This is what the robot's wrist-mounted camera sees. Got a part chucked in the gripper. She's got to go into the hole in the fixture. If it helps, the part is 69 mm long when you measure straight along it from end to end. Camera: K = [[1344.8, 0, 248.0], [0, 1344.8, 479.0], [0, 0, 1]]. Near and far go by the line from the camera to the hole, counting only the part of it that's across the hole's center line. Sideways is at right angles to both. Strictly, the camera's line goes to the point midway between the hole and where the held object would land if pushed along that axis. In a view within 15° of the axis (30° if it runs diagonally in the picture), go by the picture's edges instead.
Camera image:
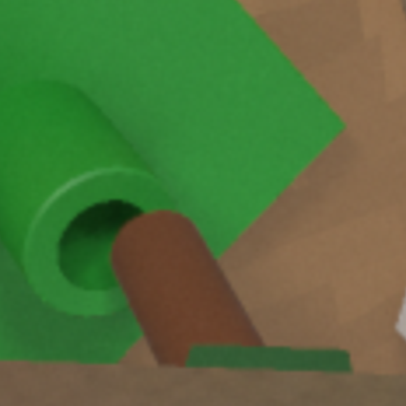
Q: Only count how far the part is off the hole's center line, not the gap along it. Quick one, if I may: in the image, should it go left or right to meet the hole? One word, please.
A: left
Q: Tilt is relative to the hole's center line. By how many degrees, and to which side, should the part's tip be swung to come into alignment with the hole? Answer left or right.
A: 6.3 degrees, left
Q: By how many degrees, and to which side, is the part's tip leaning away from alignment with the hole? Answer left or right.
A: 6.3 degrees, right
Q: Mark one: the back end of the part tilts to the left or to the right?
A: left
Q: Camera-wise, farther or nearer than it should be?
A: Farther
